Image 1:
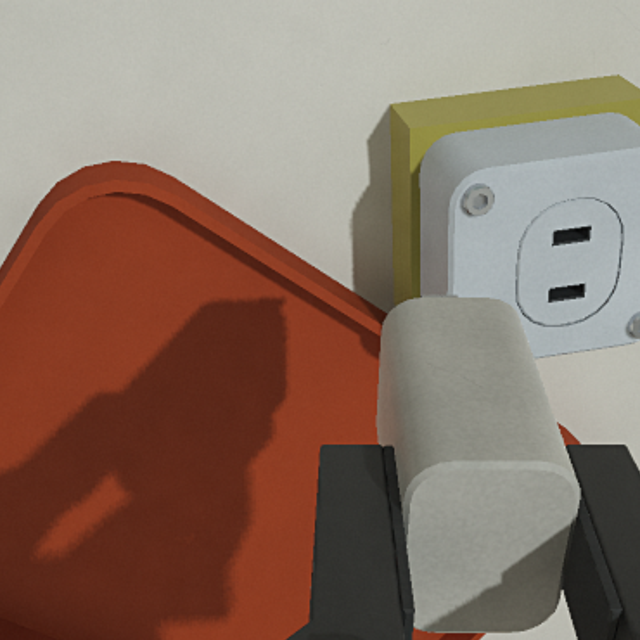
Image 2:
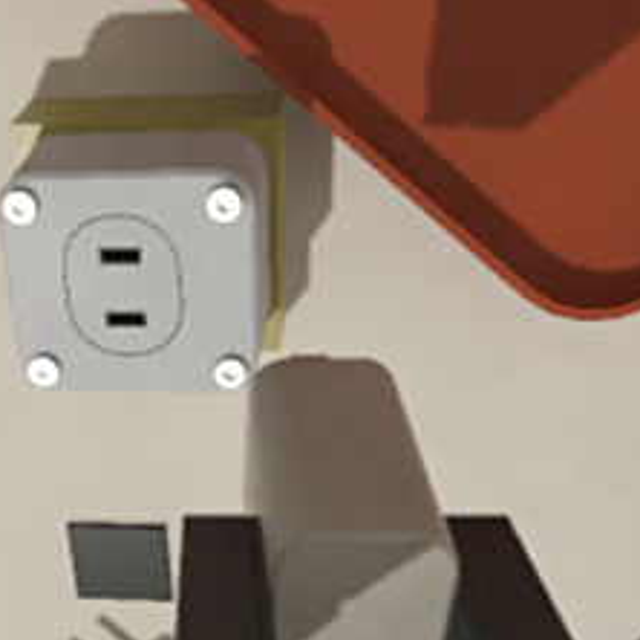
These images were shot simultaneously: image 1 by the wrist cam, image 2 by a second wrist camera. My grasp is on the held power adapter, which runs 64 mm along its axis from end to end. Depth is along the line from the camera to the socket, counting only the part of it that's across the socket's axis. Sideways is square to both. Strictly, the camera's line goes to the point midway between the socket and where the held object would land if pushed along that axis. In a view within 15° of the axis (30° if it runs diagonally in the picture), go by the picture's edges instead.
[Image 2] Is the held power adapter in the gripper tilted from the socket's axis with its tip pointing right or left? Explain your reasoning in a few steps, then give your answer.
Tip at x=305, y=392
50 mm back along its center line: x=344, y=568
If it were straight, that would be at x=281, y=570
The difference has a component of 58.1 px right
At about 7.39 px/mm, that's 58.1 / 7.39 = 7.9 mm
Its tail end leans asin(7.9 / 50) = 9° that way, so its tip points left
So: left
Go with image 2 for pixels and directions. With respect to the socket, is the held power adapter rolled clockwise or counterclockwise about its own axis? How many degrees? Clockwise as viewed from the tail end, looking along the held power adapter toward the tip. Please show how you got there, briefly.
Across its tip, its midline runs from x=287, y=392 to x=324, y=392
Matched to the socket, that would run from x=287, y=393 to x=324, y=390
So it's rolled about 4° clockwise
So: clockwise, 4 degrees
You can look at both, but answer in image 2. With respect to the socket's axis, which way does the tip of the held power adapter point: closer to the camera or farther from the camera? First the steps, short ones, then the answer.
Tip at x=305, y=392
50 mm back along its center line: x=344, y=568
If it were straight, that would be at x=281, y=570
The difference has a component of 16.3 px closer to the camera
At about 6.04 px/mm, that's 16.3 / 6.04 = 2.7 mm
Its tail end leans asin(2.7 / 50) = 3° that way, so its tip points farther from the camera
So: farther
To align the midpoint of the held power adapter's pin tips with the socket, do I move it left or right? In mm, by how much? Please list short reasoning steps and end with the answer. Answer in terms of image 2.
Tip at x=305, y=392, socket at x=123, y=288
Gap along the axis ≈ 29.6 mm
Pushed straight in, it lands at x=315, y=316
Its miss has a component of 193.1 px right
Scale that way ≈ 5.27 px/mm
Offset = 193.1 / 5.27 = 36.6 mm
So: left, 36.6 mm
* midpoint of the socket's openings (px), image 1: x=569, y=264
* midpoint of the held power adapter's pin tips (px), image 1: x=436, y=330
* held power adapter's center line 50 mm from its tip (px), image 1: x=472, y=495
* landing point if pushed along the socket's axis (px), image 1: x=396, y=264
